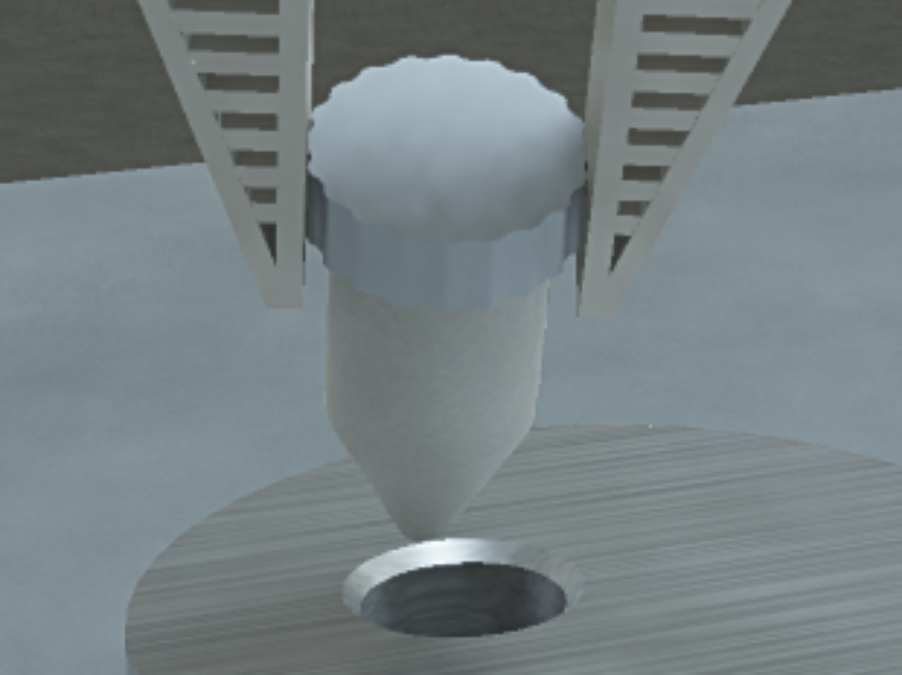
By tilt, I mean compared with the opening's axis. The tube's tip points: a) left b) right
a

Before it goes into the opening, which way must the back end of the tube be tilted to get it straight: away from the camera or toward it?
The back end must be tilted 27° away from the camera.

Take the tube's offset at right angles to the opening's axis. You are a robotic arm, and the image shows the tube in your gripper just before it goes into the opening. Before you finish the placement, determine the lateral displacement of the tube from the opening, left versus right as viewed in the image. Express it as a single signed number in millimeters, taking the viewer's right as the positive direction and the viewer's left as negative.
-4 mm
